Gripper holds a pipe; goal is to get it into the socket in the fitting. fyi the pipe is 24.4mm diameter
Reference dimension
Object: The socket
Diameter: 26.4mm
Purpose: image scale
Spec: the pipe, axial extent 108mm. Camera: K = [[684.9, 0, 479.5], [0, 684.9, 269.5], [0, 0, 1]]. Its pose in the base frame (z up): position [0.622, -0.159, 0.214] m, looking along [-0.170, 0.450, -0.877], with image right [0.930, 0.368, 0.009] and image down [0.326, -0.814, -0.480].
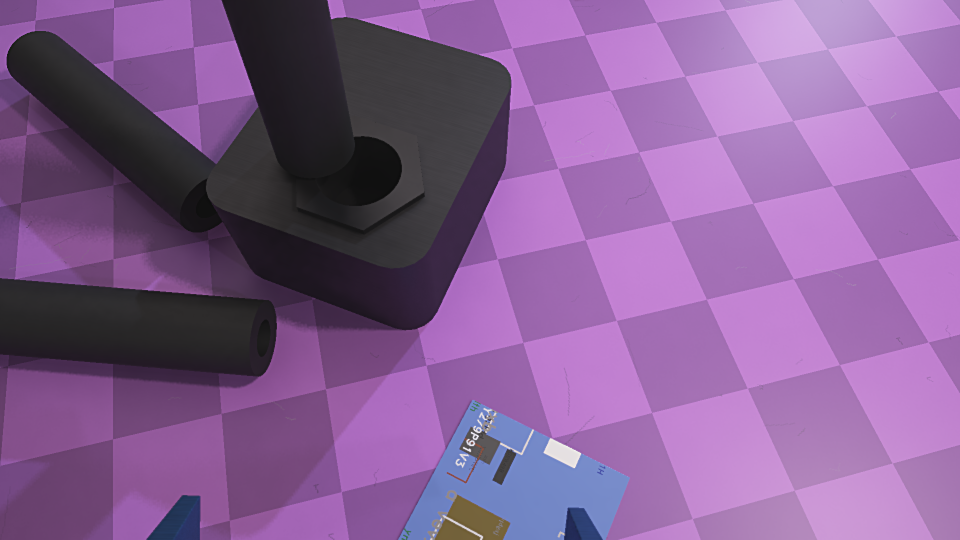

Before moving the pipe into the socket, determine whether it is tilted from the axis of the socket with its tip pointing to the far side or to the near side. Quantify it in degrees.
Near side, 1.5°

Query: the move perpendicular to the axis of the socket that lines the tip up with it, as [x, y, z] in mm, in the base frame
[16.0, -2.5, 0.0]

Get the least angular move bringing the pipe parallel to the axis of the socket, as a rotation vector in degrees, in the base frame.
[2, 0, 0]

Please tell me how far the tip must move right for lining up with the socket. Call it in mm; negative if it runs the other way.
10.8

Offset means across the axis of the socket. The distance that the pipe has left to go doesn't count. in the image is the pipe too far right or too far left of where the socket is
too far left

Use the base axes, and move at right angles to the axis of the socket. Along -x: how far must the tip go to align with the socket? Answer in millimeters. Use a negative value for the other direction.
-16.0

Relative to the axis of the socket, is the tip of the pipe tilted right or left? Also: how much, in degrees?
Left, 1.8°

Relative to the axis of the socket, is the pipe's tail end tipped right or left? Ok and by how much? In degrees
Right, 1.8°

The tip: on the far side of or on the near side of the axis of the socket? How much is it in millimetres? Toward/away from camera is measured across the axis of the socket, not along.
Far side, 12.1 mm

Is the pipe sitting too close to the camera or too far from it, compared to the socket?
Too far

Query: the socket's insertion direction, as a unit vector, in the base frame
[0.00, 0.00, -1.00]
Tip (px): [315, 147]
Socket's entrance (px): [358, 170]
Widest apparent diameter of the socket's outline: 87 px
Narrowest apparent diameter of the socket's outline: 69 px
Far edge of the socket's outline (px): [348, 137]
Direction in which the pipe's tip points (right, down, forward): [-0.03, 0.51, 0.86]
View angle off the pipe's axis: 42.1°

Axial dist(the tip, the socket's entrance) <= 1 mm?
Yes
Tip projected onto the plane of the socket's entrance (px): [315, 148]
